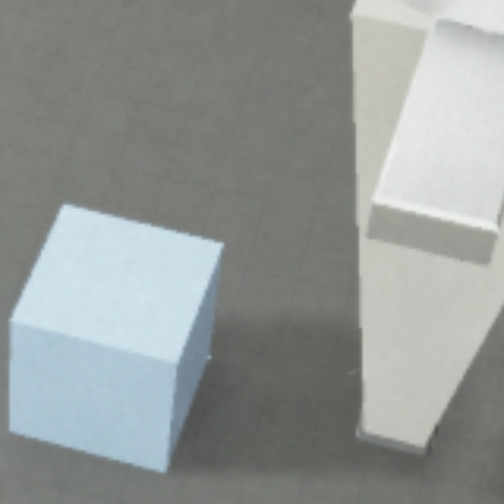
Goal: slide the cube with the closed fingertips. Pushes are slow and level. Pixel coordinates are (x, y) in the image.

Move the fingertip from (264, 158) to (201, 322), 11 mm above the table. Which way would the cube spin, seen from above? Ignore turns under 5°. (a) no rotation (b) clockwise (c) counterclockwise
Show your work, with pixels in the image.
In the image, it goes mostly down.
The center of mass is at (114, 339). Projected to the push's height, it's at (113, 348).
The push's line passes right of the center of mass.
Pushing down, right of the center of mass, turns it clockwise.
Answer: b
